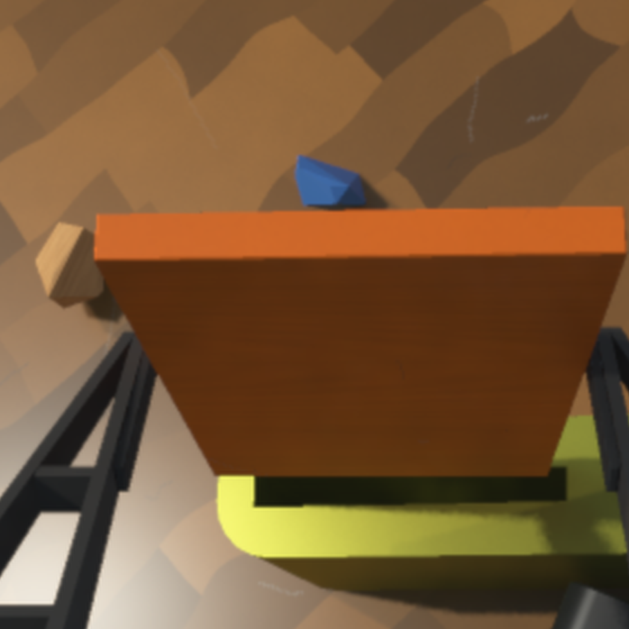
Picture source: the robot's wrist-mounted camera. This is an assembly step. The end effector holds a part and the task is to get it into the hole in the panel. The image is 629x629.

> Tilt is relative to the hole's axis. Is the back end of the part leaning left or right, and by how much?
Right, 11°

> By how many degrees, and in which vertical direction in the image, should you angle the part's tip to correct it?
2° up

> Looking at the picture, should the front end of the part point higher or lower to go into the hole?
higher

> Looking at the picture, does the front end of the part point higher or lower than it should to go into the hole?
lower

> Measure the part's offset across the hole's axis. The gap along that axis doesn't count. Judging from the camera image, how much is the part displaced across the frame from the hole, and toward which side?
1.7 mm toward the left

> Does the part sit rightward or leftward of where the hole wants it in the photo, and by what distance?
Leftward, 1.7 mm

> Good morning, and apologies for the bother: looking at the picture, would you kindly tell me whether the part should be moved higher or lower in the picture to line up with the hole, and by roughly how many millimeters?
Lower, by 2.1 mm

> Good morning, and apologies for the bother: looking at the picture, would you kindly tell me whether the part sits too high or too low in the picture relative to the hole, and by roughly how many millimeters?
Too high, by 2.1 mm
